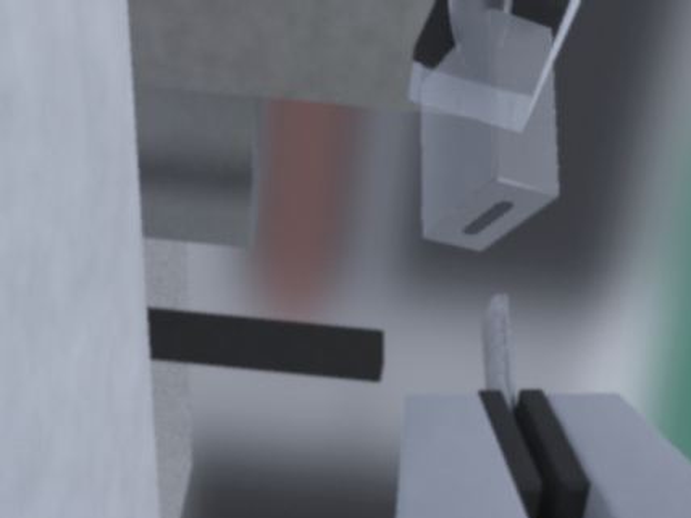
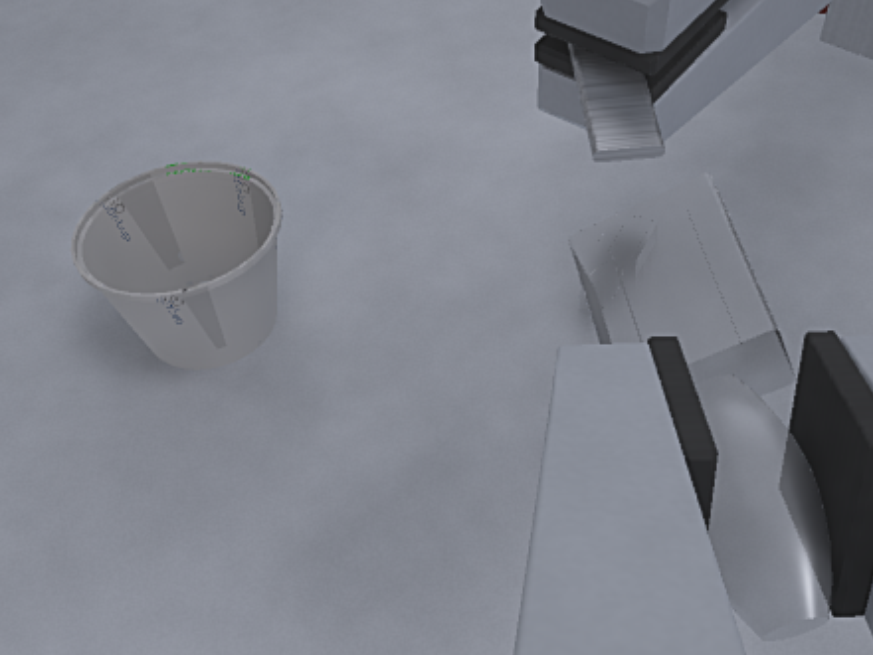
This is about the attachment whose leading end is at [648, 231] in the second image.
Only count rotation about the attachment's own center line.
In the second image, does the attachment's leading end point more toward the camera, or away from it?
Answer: Away

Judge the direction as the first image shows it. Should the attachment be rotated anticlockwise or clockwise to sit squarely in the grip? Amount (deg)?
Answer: 24° anticlockwise

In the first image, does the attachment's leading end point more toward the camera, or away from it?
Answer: Toward
